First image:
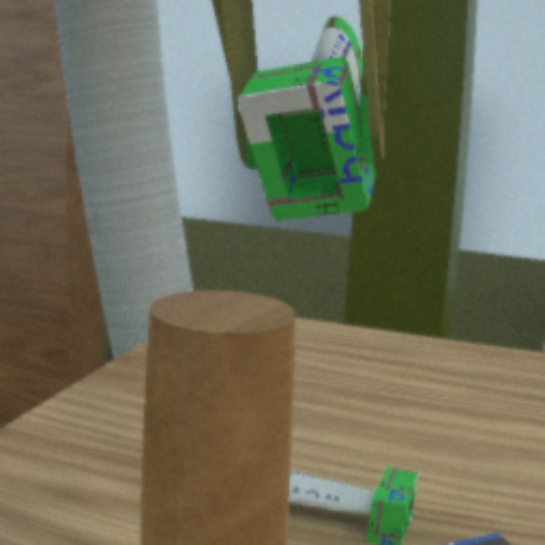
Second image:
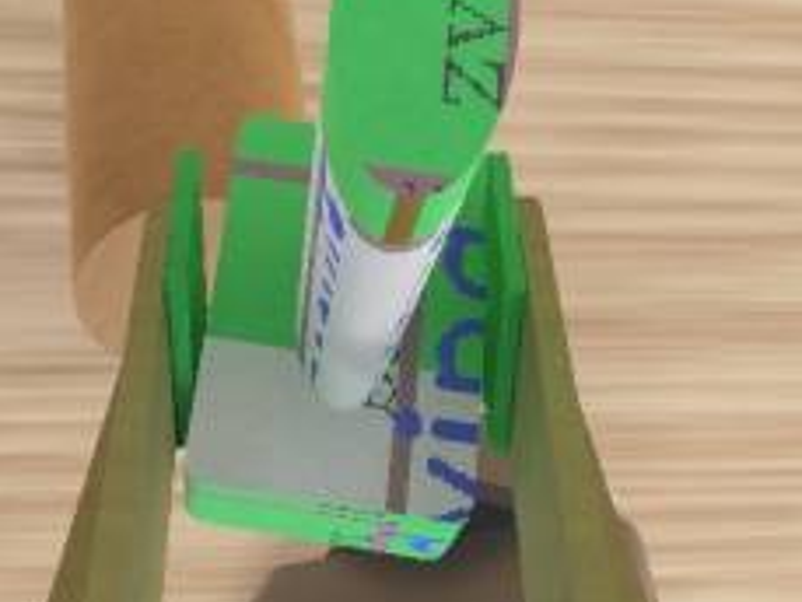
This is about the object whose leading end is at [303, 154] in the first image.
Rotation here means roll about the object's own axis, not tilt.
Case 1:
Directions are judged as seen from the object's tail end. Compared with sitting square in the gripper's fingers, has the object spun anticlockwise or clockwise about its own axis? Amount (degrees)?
6.9° clockwise
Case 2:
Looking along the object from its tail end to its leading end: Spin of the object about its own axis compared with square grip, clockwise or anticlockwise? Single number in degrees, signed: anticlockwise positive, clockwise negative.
-6.9
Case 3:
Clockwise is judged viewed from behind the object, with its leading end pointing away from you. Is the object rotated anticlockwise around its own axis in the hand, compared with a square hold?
No
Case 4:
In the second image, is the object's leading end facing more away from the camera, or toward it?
Away
